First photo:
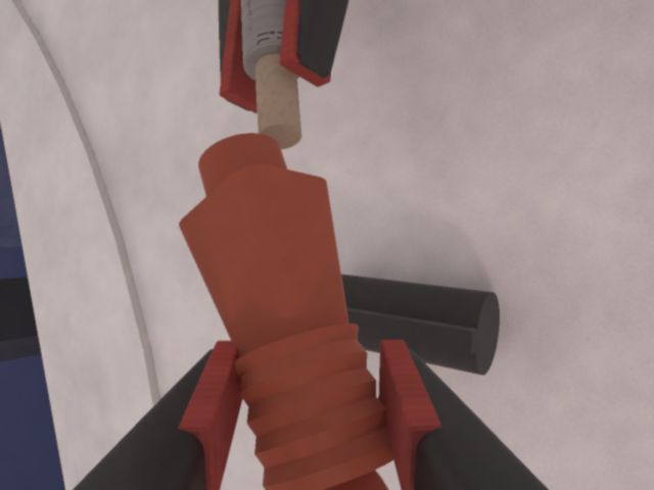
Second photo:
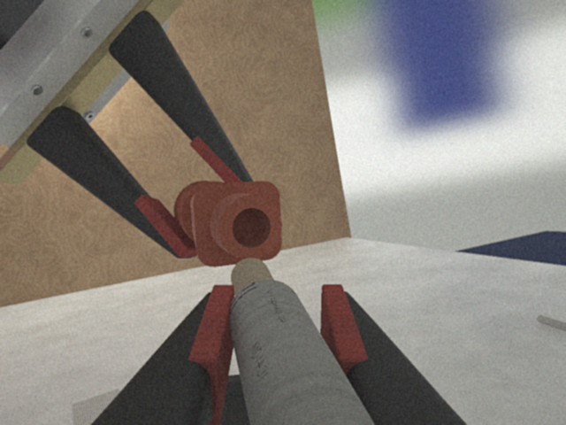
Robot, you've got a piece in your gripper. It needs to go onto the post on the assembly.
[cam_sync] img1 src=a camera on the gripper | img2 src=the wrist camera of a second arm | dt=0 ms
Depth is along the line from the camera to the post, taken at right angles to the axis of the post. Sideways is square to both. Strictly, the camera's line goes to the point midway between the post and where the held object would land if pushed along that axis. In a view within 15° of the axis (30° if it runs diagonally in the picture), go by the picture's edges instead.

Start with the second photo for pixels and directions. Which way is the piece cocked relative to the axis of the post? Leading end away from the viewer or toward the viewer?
Toward

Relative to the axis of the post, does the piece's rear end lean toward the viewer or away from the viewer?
Away

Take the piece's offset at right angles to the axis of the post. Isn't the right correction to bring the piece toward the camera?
No

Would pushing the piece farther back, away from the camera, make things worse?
No

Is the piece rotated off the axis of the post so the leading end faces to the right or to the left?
Right

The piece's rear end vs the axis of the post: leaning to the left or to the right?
Left

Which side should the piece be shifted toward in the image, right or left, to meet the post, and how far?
Left, 6.5 mm

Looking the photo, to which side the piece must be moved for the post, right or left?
Left
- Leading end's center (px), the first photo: [239, 157]
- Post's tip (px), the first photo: [280, 139]
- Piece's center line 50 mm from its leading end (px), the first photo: [299, 357]
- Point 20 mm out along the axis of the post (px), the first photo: [284, 208]
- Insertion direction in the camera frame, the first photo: [-0.08, -0.94, 0.33]
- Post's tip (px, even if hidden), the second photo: [249, 275]
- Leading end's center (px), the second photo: [251, 227]
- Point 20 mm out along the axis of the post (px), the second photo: [240, 252]
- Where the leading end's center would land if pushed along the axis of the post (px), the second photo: [256, 236]
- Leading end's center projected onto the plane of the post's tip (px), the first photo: [238, 126]
